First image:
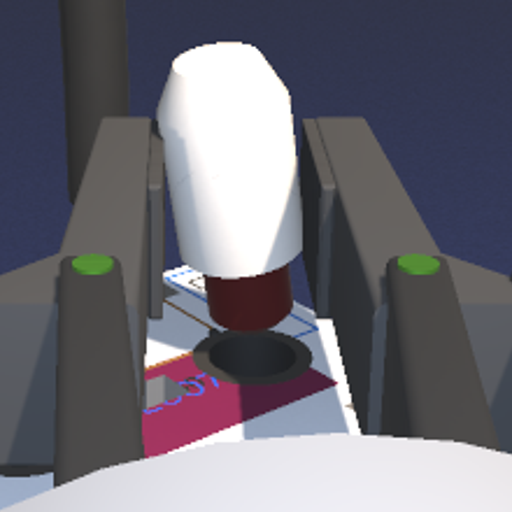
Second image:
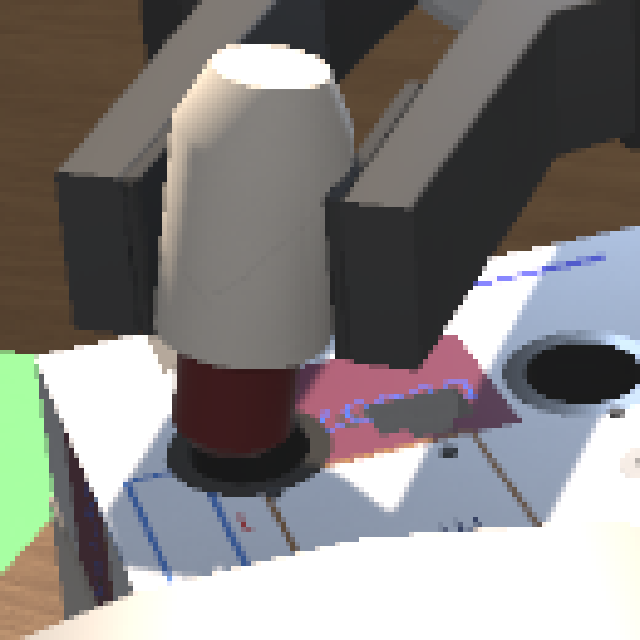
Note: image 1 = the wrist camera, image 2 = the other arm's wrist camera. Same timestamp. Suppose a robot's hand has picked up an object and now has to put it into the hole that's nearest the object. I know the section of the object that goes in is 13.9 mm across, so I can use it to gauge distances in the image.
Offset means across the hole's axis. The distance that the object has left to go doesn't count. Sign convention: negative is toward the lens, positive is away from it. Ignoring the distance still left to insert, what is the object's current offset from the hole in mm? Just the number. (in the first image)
5

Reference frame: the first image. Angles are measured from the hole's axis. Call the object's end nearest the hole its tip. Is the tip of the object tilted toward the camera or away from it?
away

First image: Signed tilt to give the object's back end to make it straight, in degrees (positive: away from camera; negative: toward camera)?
+7°

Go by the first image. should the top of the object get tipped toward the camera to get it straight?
no

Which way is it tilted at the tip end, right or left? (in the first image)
right
